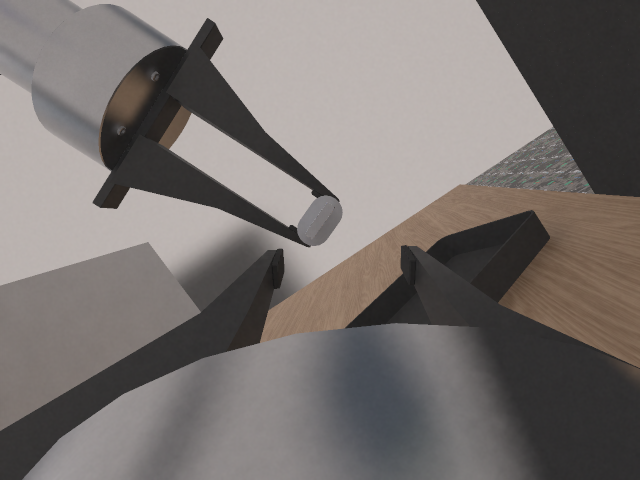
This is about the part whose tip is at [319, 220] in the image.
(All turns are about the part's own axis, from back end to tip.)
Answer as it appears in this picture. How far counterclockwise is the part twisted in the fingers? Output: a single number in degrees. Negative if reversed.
-2.6

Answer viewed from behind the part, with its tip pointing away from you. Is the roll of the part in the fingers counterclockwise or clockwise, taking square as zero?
counterclockwise

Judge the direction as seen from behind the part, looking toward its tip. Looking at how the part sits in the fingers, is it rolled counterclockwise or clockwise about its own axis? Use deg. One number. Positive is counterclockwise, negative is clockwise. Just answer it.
2.6

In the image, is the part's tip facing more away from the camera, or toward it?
toward
